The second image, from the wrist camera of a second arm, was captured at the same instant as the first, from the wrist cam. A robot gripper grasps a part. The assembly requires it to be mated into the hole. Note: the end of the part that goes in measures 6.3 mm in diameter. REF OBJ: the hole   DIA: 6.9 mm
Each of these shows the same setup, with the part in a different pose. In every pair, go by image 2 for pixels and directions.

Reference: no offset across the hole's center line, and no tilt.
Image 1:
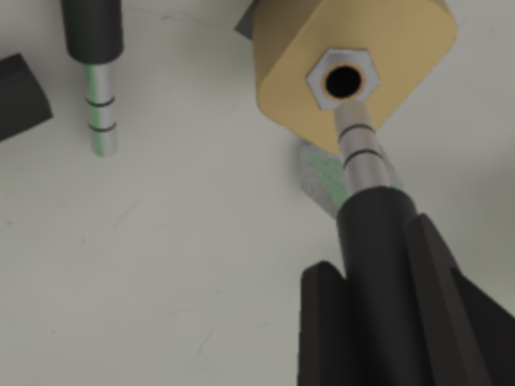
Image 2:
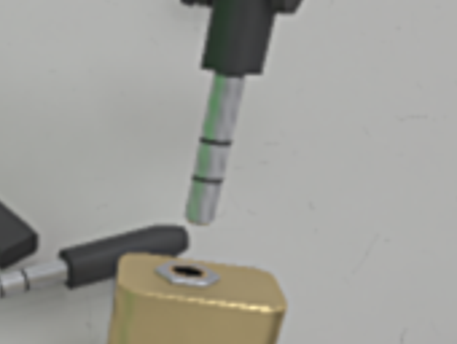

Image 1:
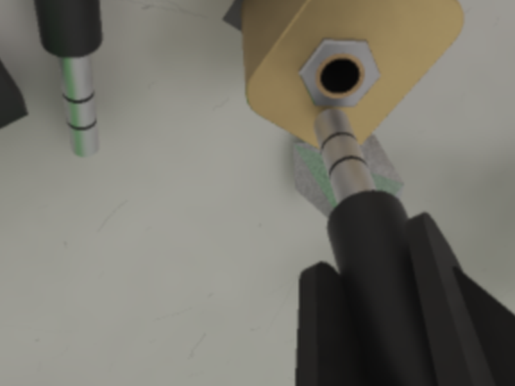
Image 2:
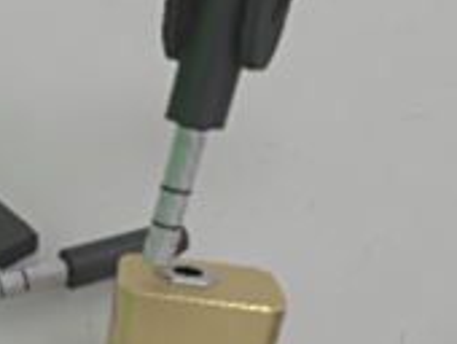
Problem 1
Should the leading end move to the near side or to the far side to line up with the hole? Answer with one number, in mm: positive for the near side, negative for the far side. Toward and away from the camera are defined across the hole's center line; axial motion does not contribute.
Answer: -4
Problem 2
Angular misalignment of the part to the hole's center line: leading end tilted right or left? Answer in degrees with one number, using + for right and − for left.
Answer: -4
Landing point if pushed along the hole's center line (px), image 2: (154, 272)

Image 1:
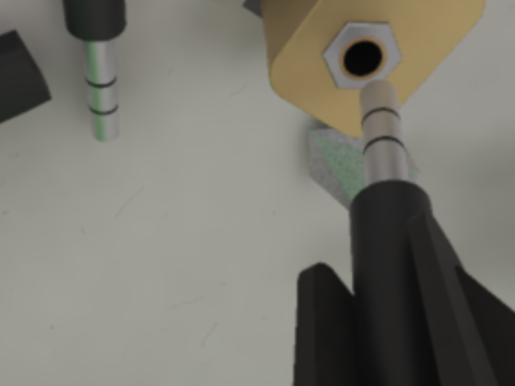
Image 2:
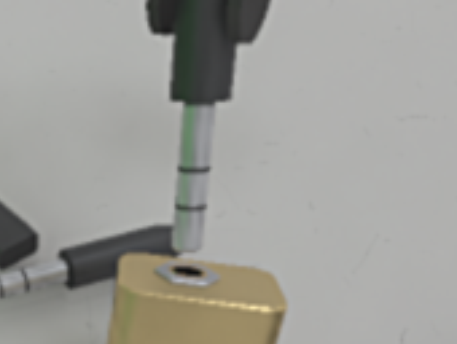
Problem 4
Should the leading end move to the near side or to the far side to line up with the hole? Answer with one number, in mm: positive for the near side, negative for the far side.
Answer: -4
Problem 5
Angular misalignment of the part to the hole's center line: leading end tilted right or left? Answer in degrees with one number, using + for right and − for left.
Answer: +7
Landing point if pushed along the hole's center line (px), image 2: (181, 276)

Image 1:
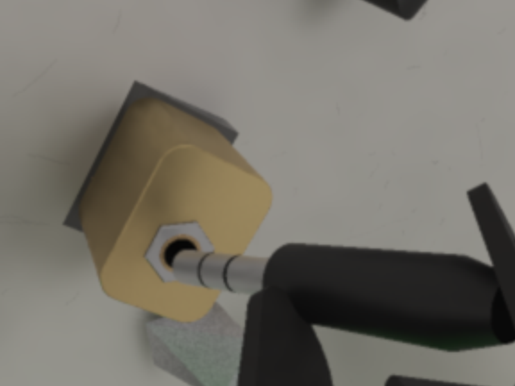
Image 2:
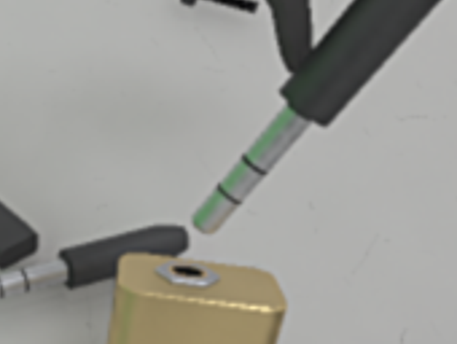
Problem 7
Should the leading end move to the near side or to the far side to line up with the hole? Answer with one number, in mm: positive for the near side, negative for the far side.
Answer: +3
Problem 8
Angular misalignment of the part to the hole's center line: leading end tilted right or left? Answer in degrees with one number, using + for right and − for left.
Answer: -28
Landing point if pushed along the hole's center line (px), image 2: (191, 268)

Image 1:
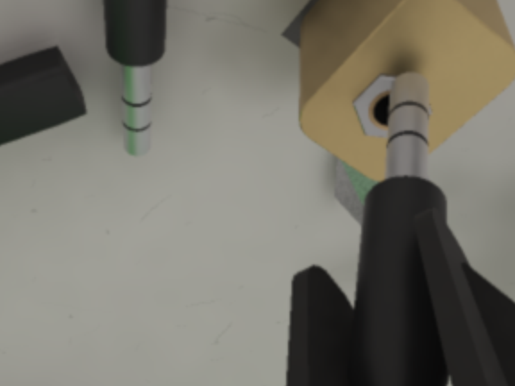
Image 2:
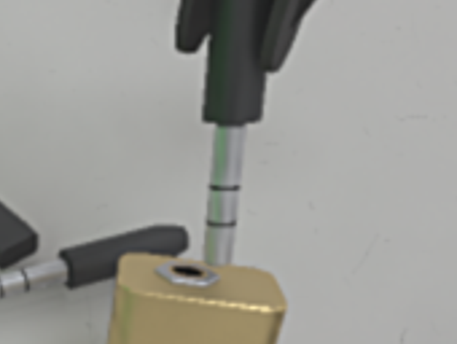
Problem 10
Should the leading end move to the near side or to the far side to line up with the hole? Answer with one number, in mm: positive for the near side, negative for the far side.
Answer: +3
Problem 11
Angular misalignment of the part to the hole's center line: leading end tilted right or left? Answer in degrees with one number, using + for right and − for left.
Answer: +7
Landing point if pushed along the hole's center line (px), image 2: (215, 271)

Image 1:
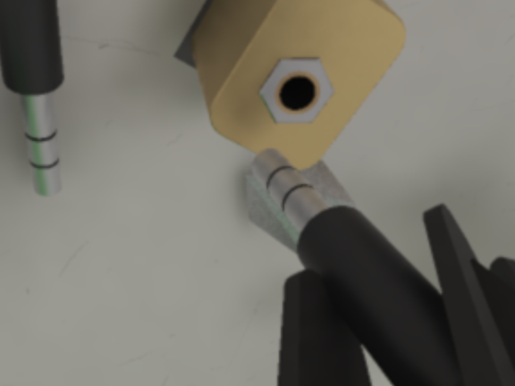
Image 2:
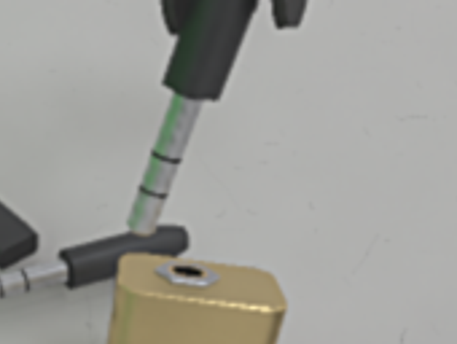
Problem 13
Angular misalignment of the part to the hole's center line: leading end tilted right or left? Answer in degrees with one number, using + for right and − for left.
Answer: -10
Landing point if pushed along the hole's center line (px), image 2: (133, 263)
